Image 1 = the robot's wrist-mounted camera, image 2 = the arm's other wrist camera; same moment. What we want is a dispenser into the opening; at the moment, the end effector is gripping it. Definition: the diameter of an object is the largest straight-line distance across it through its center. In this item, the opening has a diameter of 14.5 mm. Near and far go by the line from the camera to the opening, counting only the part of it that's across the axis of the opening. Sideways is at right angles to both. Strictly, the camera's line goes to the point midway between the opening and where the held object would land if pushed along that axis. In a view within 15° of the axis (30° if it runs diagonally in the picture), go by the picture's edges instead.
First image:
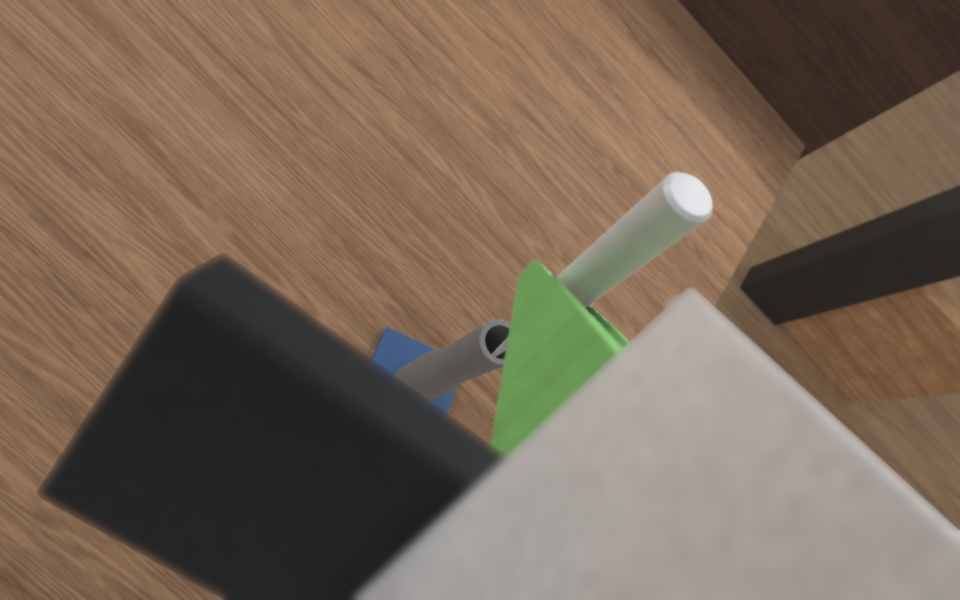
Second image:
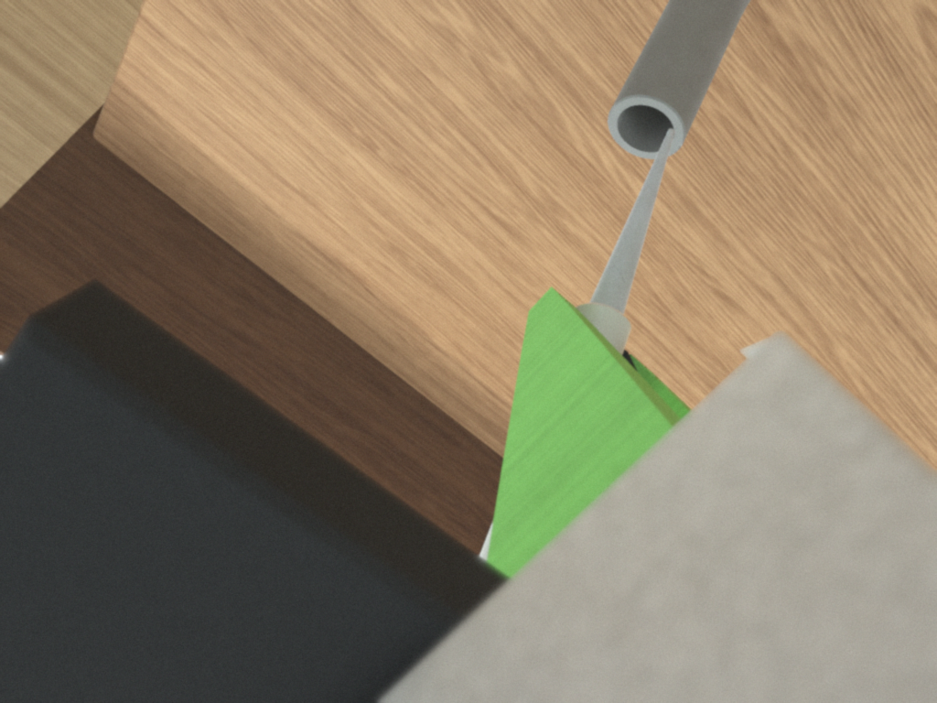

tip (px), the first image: (492, 356)
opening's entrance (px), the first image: (500, 341)
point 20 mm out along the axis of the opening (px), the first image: (523, 330)
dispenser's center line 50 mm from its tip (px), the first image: (550, 308)
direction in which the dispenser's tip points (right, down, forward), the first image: [-0.34, 0.39, 0.86]
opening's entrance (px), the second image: (645, 129)
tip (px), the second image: (671, 130)
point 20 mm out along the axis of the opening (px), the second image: (617, 185)
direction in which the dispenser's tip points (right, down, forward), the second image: [0.37, -0.86, 0.35]
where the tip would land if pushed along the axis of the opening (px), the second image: (680, 112)
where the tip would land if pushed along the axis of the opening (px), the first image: (485, 359)
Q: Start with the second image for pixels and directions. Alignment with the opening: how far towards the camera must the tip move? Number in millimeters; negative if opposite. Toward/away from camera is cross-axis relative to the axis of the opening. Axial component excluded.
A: -9.0
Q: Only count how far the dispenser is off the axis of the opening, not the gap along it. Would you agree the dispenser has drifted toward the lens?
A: Yes
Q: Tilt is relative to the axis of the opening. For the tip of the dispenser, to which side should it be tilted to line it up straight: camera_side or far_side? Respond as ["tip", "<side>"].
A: ["tip", "far_side"]
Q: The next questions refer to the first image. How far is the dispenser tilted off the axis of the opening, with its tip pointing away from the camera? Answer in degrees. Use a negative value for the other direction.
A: 0.1
